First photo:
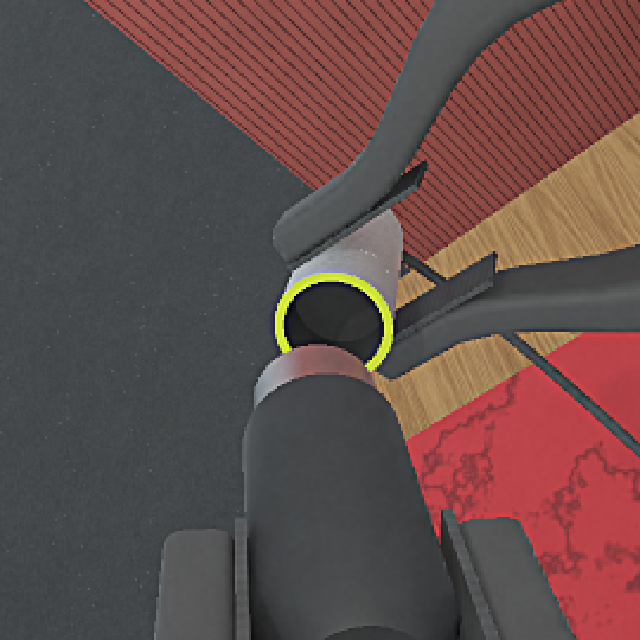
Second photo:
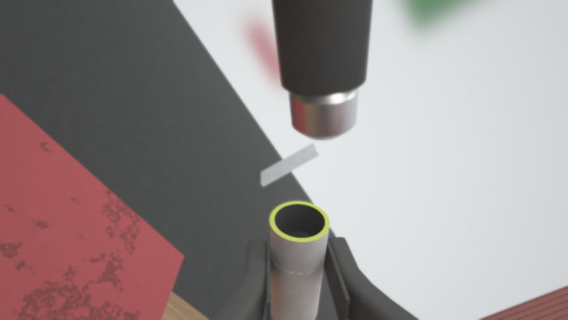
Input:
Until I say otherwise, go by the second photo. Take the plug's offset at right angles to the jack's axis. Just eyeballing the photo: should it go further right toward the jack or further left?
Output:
It should go further left.

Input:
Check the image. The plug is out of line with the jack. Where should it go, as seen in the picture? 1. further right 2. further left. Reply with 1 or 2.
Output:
2

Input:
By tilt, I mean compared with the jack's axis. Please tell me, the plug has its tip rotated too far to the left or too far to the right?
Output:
Too far to the right.

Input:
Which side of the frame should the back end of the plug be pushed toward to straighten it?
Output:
Right

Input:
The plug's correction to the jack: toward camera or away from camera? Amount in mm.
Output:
Away from camera, 3.7 mm.

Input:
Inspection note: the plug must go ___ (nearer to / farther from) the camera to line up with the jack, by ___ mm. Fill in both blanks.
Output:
Farther from, 3.7 mm

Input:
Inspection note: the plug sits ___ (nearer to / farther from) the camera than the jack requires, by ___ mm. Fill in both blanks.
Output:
Nearer to, 3.7 mm

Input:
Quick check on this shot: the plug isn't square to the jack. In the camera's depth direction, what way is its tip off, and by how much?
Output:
Away from the camera, 10°

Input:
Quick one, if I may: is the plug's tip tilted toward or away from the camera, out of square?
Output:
Away

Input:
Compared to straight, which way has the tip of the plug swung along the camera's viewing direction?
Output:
Away from the camera
